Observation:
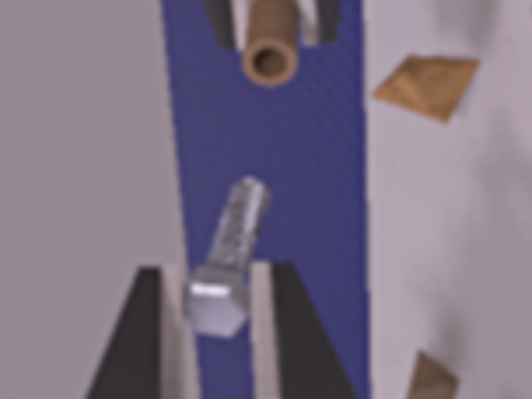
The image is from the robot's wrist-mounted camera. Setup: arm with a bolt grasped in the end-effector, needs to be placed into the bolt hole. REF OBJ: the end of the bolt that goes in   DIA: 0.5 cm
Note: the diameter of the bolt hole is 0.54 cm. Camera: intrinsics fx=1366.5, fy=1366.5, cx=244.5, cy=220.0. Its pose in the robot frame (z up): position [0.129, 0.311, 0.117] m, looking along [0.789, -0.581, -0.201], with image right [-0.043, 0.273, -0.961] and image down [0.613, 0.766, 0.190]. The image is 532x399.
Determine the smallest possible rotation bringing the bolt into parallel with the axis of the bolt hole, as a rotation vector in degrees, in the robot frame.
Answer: [-9, -3, 2]

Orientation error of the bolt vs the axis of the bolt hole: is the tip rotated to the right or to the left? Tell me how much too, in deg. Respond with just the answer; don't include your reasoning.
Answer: 9° right

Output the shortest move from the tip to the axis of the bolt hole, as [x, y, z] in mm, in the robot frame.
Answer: [-0.9, 0.1, -1.0]

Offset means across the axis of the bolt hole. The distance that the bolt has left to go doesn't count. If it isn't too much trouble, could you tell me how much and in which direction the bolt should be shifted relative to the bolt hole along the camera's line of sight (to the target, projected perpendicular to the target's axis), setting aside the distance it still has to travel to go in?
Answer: 1 mm toward the camera

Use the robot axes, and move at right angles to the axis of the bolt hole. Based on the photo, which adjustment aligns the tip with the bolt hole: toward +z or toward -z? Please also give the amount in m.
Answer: 0.001 m -z

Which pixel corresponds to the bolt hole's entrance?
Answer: (269, 62)

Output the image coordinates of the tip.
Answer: (251, 193)

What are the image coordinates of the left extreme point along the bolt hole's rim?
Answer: (251, 61)

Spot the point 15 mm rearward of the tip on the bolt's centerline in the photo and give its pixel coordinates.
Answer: (225, 271)

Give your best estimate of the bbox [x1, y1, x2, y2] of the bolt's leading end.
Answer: [233, 179, 269, 207]

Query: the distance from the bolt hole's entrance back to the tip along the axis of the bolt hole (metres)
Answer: 0.030

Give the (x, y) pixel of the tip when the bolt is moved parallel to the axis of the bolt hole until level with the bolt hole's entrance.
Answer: (262, 67)

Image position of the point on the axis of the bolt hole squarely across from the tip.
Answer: (259, 188)

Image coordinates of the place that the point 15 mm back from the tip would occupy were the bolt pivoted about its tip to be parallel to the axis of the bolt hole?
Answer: (244, 269)
